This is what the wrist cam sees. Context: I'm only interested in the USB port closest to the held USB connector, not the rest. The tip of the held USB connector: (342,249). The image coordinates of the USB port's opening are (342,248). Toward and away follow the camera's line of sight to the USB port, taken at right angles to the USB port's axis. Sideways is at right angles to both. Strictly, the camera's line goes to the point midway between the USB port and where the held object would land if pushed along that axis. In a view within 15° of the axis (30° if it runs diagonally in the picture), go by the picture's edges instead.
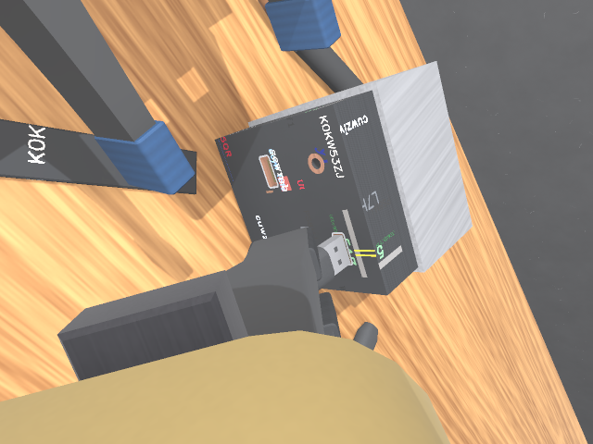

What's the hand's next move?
It's lined up and straight, so push it straight in.

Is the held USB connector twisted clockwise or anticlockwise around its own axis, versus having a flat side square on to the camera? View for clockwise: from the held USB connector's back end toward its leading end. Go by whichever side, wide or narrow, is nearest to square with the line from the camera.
Clockwise
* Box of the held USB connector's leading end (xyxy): [333, 234, 351, 263]
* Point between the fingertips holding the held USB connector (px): (294,280)
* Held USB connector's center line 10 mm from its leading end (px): (326,260)
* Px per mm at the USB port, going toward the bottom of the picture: 2.6
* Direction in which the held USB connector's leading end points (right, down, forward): [0.66, -0.40, 0.63]
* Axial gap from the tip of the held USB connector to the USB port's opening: 0.2 mm
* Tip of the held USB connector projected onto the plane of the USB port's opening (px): (342,248)
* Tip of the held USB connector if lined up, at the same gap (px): (342,249)
